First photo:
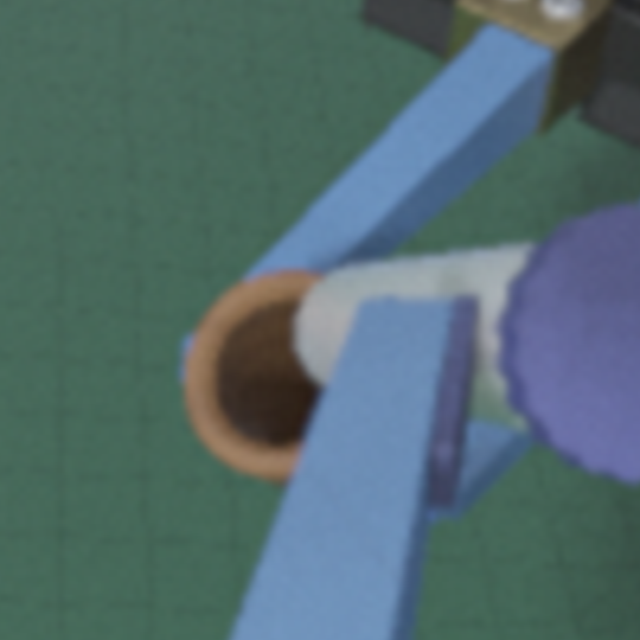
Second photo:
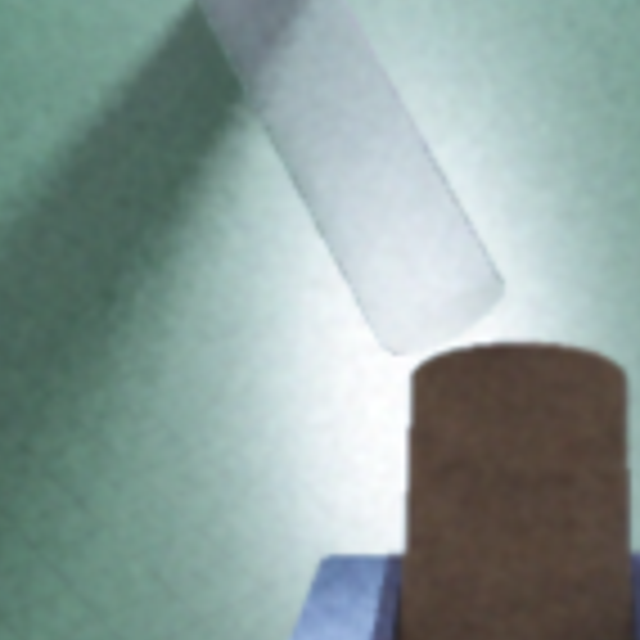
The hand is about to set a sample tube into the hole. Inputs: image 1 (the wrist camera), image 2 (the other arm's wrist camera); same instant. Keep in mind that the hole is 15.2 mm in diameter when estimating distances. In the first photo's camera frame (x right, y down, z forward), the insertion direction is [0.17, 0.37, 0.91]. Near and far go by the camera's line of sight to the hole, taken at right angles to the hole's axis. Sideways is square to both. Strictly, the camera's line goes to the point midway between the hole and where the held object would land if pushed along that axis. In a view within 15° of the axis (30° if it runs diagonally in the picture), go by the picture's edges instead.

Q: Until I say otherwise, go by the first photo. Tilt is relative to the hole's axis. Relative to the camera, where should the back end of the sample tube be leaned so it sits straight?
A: Away from the camera
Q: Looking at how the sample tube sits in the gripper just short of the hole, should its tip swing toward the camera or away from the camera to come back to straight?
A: Its tip should swing 28° toward the camera.
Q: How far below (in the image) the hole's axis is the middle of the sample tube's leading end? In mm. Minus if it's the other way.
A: -7.5
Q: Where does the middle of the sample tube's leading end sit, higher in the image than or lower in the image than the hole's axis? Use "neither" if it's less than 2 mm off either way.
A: Higher
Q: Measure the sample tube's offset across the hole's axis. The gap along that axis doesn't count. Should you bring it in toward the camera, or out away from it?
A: Out away from it
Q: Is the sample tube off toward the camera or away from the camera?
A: toward the camera
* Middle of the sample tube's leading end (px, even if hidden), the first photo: (359, 330)
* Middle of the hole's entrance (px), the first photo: (281, 370)
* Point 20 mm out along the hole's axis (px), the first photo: (215, 333)
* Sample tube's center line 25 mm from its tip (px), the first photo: (406, 332)
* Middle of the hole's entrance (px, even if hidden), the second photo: (518, 376)
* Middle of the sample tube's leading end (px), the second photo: (446, 322)
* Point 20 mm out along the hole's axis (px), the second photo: (519, 189)
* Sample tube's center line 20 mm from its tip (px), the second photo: (353, 150)
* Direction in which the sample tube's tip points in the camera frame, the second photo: [0.48, 0.82, -0.32]
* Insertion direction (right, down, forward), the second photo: [0.00, 0.92, -0.40]
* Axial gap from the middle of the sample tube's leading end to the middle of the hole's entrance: 2.9 mm
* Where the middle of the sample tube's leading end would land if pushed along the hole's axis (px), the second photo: (446, 351)
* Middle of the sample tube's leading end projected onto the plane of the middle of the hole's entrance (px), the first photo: (367, 336)
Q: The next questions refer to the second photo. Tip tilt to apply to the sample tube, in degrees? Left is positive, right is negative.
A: +28°
